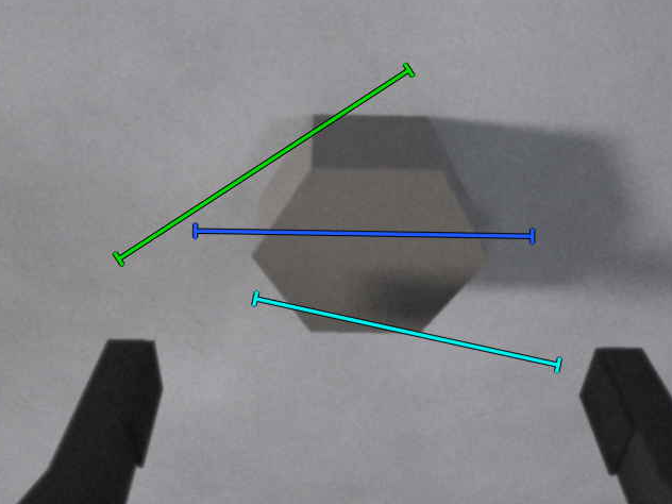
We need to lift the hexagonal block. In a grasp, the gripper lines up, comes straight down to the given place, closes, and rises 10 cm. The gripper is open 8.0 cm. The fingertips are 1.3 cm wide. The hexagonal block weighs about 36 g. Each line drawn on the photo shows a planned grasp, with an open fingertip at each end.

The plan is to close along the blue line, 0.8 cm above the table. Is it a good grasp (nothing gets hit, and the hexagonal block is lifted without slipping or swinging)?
Yes
